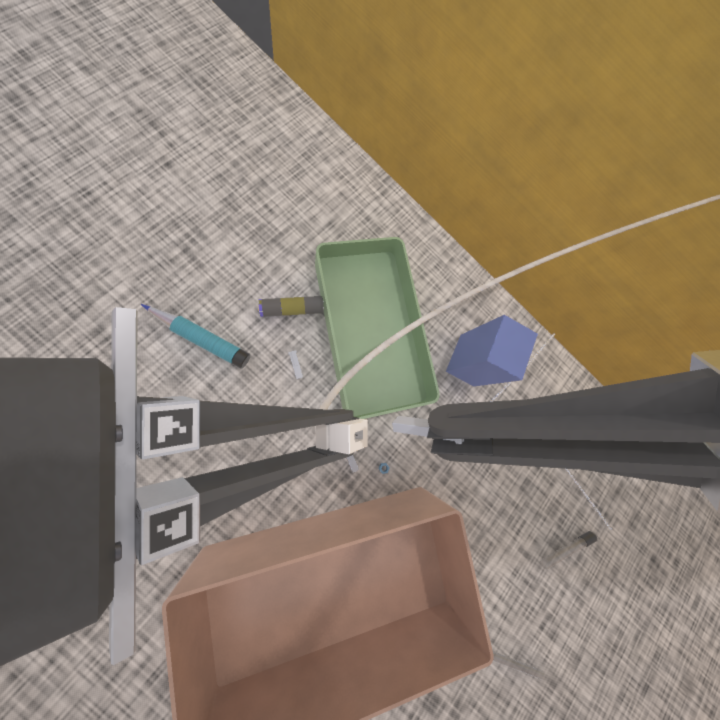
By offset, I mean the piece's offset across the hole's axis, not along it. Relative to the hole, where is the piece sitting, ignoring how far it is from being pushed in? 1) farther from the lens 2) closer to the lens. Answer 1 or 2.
2

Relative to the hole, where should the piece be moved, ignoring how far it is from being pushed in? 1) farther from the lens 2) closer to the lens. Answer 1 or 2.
1

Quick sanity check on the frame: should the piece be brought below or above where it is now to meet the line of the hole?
Below

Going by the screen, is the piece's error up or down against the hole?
The error is up on the screen.
